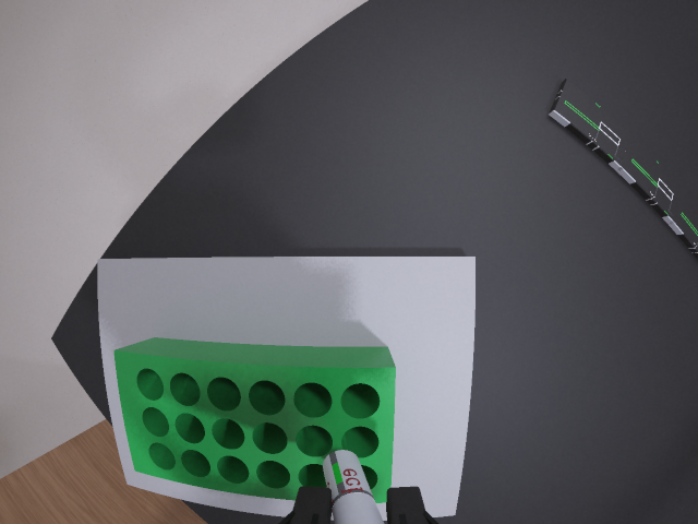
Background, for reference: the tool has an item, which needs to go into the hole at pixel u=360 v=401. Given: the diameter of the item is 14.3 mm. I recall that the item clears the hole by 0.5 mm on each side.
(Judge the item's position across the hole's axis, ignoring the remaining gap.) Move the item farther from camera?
No
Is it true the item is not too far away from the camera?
No
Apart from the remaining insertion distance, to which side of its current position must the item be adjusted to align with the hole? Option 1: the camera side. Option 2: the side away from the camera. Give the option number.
1
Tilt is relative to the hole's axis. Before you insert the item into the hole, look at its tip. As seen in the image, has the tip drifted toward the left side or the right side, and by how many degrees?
The left side, 12 degrees
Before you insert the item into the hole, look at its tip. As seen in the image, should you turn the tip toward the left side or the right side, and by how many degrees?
The right side, 12 degrees
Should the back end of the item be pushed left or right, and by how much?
Left, 12°
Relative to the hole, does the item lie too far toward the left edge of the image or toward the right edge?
It lies too far toward the left edge.
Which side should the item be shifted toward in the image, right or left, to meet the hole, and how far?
Right, 6.1 mm
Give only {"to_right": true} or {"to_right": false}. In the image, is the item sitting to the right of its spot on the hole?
{"to_right": false}
